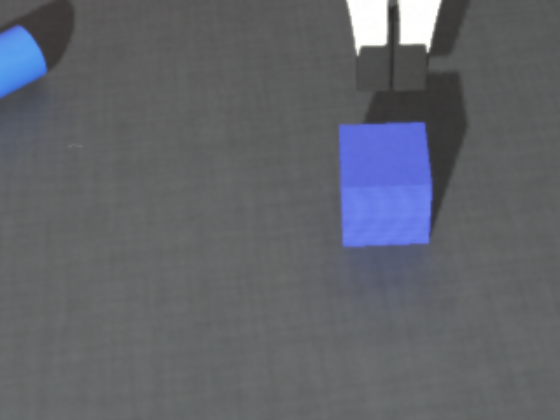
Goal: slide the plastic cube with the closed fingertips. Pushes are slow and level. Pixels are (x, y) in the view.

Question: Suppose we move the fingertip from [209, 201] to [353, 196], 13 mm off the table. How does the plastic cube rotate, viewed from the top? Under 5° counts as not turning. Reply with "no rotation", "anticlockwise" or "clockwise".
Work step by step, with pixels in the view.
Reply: In the view, it goes mostly right.
The center of mass is at [383, 184]. Projected to the push's height, it's at [384, 179].
The push's line passes below the center of mass.
Pushing right, below the center of mass, turns it counterclockwise.
Answer: anticlockwise
